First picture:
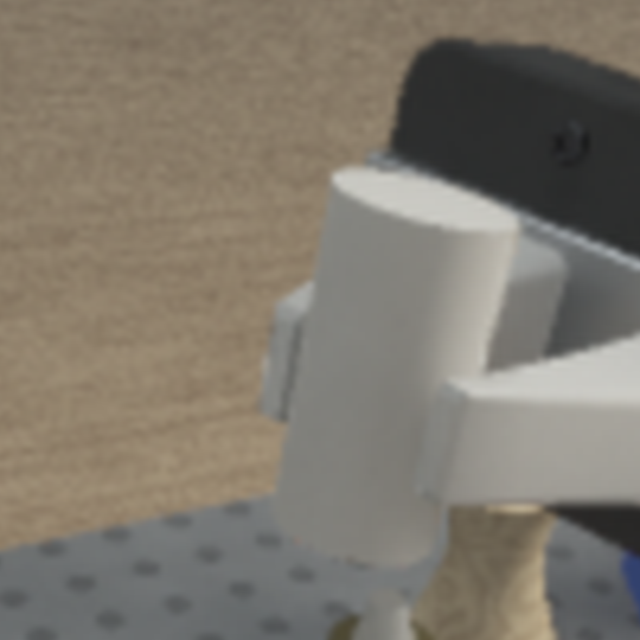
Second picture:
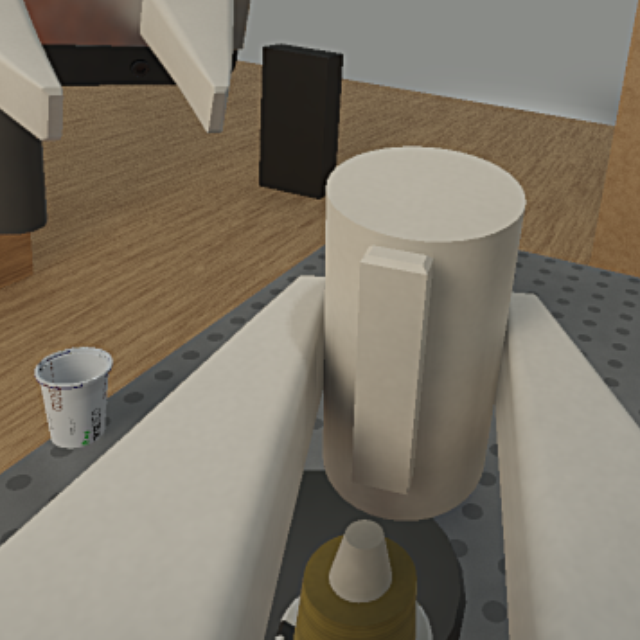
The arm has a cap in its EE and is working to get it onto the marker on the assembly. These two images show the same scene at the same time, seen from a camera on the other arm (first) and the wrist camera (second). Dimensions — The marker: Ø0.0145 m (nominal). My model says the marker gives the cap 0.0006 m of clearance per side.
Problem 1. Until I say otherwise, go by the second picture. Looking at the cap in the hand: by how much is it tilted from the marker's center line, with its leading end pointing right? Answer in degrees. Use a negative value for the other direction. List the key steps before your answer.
Leading end at [404, 452]
30 mm back along its center line: [423, 228]
If it were straight, that would be at [430, 207]
The difference has a component of 6.0 px left
At about 10.13 px/mm, that's 6.0 / 10.13 = 0.6 mm
Its top leans asin(0.6 / 30) = 1° that way, so its leading end points right
=> 1

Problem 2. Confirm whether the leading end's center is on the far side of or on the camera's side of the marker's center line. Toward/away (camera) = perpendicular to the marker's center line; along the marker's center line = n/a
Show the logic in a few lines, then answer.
The second picture: leading end at [404, 452], marker at [364, 534]
The first picture: leading end at [352, 528], marker at [388, 599]
Let g be the gap along the axis, d the offset away from the second picture's camera, and s the offset to the right in the second picture
s ≈ 3.6 mm
In the second picture it looks 8.7 mm out along the axis: 0.72 g + 0.69 d - 0.02 s = 8.7
In the first picture it looks 7.1 mm out along the axis: 0.85 g - 0.44 d + 0.3 s = 7.1
Solving: g = 8.9 mm, d = 3.5 mm
=> Far side

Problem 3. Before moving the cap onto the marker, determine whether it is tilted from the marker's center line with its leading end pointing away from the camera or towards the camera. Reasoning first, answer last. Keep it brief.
Leading end at [404, 452]
30 mm back along its center line: [423, 228]
If it were straight, that would be at [430, 207]
The difference has a component of 17.6 px towards the camera
At about 3.59 px/mm, that's 17.6 / 3.59 = 4.9 mm
Its top leans asin(4.9 / 30) = 9° that way, so its leading end points away from the camera
=> Away
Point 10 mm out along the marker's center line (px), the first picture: [397, 521]
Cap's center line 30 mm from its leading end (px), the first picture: [415, 246]
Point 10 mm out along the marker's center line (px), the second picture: [371, 461]
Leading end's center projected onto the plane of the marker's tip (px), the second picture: [397, 514]
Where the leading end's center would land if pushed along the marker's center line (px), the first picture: [345, 597]
